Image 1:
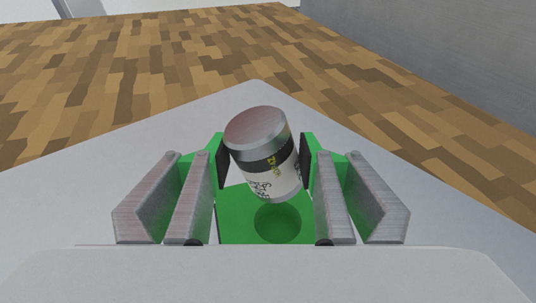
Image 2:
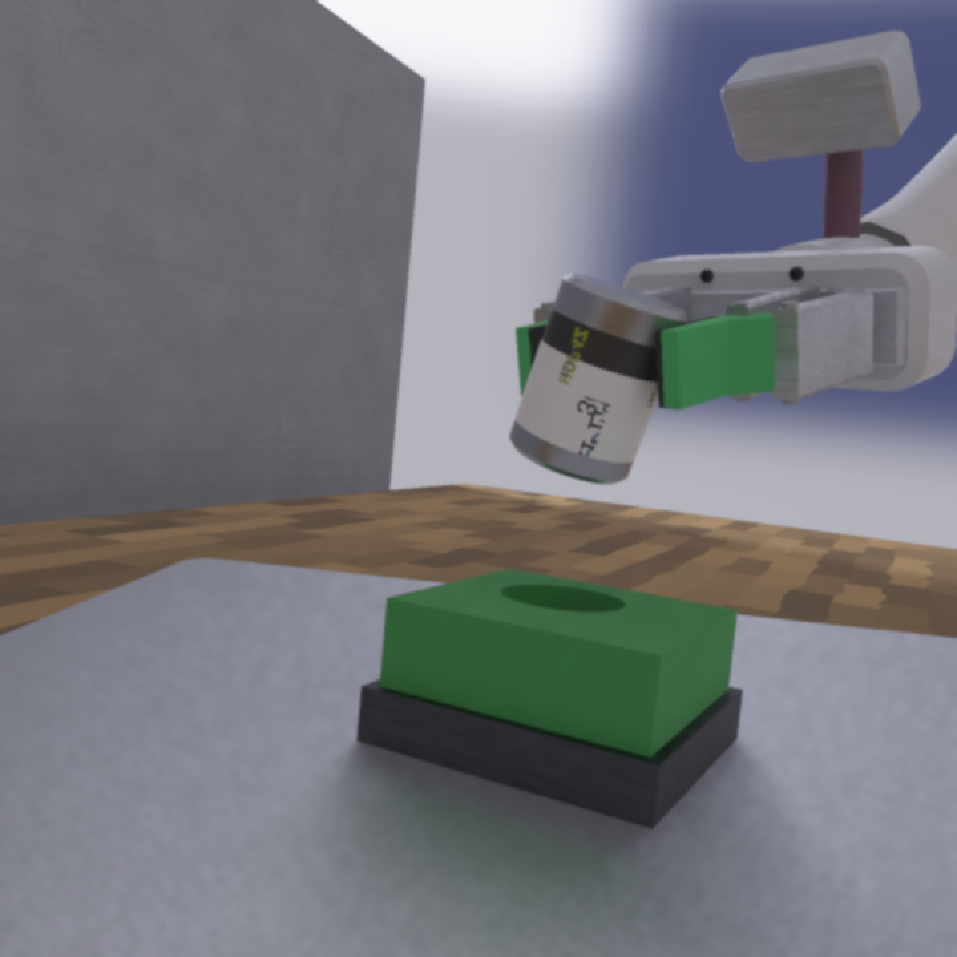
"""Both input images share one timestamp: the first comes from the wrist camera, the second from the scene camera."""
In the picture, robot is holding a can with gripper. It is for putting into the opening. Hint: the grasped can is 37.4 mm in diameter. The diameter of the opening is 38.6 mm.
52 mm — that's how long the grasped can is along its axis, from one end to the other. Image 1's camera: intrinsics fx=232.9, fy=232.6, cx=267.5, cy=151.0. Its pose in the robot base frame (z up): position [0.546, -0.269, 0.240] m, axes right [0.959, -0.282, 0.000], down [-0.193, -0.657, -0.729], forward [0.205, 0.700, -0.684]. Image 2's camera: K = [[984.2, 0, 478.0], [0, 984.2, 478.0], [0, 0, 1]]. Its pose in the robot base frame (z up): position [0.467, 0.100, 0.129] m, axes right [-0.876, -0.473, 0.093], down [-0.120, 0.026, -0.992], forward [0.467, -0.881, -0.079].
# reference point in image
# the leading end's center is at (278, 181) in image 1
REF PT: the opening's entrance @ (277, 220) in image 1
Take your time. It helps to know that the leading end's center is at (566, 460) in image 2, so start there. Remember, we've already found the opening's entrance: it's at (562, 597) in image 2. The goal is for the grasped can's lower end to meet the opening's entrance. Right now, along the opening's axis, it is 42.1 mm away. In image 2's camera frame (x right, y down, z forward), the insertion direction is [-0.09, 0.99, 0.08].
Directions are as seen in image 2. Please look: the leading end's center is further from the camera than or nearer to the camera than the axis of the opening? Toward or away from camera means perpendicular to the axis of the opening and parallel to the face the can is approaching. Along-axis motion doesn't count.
Nearer
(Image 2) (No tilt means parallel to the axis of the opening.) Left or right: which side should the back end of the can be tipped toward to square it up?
Left
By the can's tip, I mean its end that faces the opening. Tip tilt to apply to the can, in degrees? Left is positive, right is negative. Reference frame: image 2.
-13.7°
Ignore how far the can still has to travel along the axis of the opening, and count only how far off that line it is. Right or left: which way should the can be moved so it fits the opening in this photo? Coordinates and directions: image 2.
right
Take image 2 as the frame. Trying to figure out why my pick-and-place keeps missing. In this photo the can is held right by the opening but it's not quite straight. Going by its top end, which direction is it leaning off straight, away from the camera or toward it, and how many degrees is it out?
Toward the camera, 11.6°
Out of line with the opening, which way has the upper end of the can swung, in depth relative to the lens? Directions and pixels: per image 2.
Toward the lens
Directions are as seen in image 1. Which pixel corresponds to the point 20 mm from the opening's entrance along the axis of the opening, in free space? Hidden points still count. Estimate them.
(278, 206)
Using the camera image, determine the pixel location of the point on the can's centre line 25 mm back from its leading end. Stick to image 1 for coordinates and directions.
(267, 157)
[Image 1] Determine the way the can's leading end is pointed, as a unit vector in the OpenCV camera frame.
[0.31, 0.70, 0.65]
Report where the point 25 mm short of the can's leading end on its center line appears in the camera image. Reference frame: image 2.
(594, 382)
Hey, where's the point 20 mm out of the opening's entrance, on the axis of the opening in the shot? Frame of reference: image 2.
(569, 533)
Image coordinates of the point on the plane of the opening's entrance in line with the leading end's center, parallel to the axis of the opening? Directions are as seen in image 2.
(552, 599)
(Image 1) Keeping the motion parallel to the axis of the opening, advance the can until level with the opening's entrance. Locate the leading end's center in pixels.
(277, 214)
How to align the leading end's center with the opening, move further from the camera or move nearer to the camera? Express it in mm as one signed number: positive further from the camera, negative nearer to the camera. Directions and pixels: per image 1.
-5.4
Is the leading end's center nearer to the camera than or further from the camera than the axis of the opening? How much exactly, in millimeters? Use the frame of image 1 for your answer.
Further, 5.4 mm
